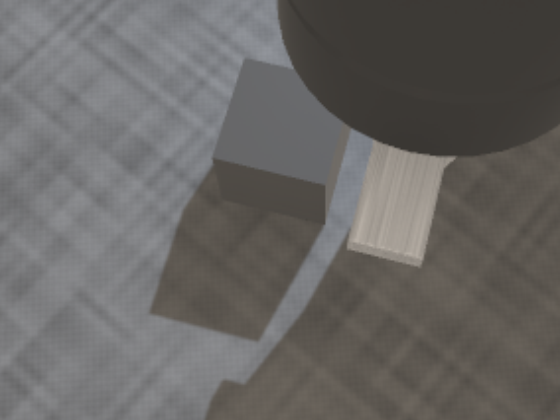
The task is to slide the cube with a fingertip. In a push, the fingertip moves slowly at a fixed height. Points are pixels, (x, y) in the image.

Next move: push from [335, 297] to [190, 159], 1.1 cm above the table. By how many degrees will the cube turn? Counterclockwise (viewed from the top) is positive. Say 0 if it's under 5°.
-26
